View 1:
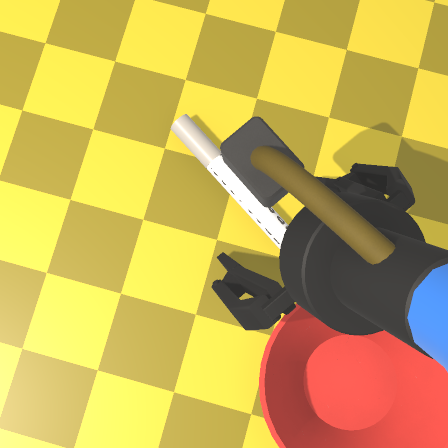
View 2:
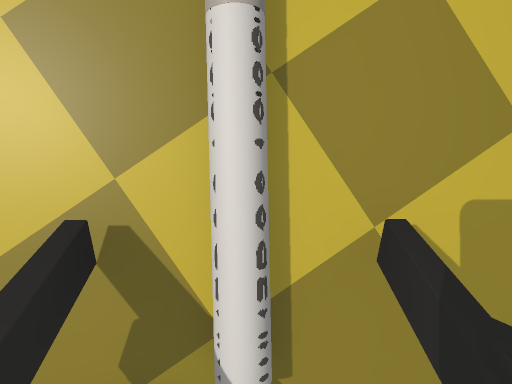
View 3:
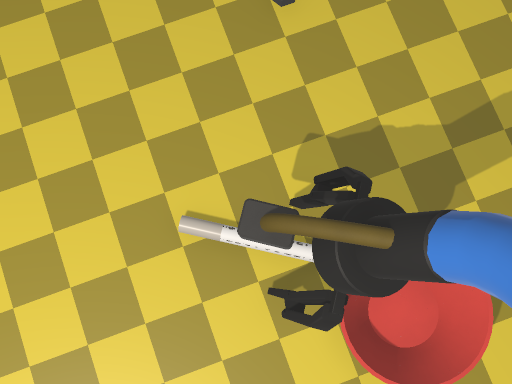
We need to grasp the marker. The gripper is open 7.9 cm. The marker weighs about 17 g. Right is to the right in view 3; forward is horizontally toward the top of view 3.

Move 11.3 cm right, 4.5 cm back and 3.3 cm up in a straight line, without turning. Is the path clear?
No.
